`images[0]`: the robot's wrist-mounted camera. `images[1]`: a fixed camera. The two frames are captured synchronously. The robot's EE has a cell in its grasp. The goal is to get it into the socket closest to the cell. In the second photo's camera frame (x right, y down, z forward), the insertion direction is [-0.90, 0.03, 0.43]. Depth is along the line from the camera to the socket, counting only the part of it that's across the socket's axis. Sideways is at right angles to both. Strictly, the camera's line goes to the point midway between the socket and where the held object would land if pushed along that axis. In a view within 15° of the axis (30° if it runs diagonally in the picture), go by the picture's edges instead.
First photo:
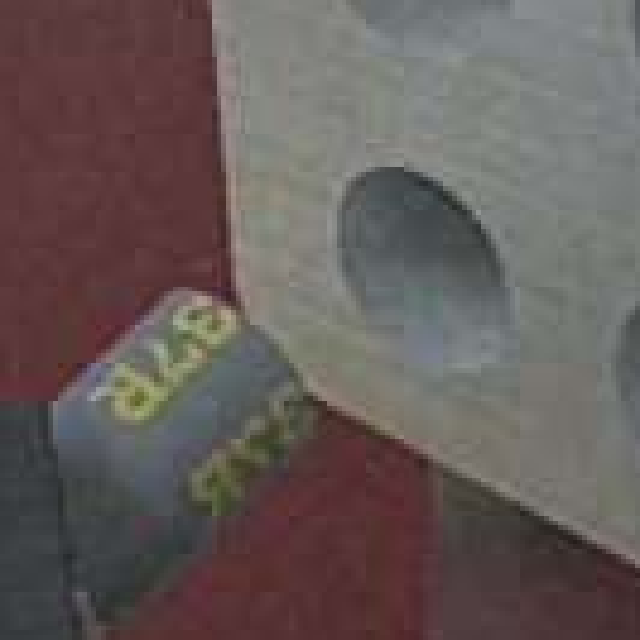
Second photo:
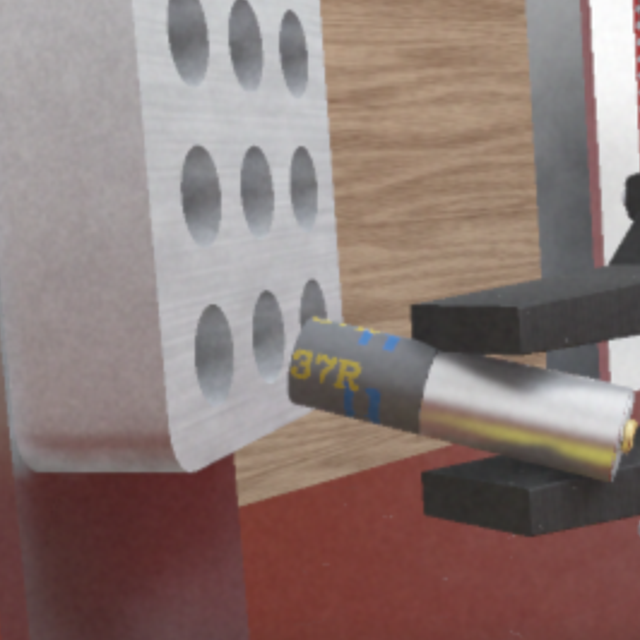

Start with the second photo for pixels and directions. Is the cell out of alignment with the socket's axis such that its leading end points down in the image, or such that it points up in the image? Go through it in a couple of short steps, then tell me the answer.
Leading end at [301, 360]
50 mm back along its center line: [623, 435]
If it were straight, that would be at [630, 348]
The difference has a component of 87.5 px down in the image
At about 6.85 px/mm, that's 87.5 / 6.85 = 12.8 mm
Its tail end leans asin(12.8 / 50) = 15° that way, so its leading end points up in the image
So: Up
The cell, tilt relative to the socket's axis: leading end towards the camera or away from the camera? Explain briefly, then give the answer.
If it were straight, the cell would be seen about 71° from end-on
It's seen about 74° from end-on
Its tail end leans 74 - 71 = 3° away from the camera, so its leading end points towards the camera
So: Towards
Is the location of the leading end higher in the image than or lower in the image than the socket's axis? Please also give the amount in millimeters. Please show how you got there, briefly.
Leading end at [301, 360], socket at [214, 355]
Gap along the axis ≈ 16.1 mm
Pushed straight in, it lands at [208, 363]
Its miss has a component of 8.0 px down in the image
Scale that way ≈ 6.03 px/mm
Offset = 8.0 / 6.03 = 1.3 mm
So: Lower, 1.3 mm
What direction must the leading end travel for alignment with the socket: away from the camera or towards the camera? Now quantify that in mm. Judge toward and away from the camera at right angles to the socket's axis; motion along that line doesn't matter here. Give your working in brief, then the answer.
The second photo: leading end at [301, 360], socket at [214, 355]
The first photo: leading end at [242, 364], socket at [420, 271]
Let g be the gap along the axis, d the offset away from the second photo's camera, and s the offset downward in the second photo
s ≈ 1.3 mm
In the second photo it looks 13.8 mm out along the axis: 0.92 g + 0.38 d = 13.8
In the first photo it looks -1.3 mm across the axis (down is positive): 0.78 d + 0.63 s = -1.3
Solving: g = 16.1 mm, d = -2.7 mm
So: Away, 2.7 mm
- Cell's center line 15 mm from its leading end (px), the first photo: [95, 506]
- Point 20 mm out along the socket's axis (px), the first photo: [229, 393]
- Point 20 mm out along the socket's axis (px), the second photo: [330, 350]
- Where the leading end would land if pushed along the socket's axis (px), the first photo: [391, 269]
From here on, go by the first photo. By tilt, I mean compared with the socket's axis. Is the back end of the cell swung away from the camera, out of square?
Yes
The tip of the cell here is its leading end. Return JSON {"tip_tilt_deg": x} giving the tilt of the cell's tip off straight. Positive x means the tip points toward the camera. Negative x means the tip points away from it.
{"tip_tilt_deg": 10}
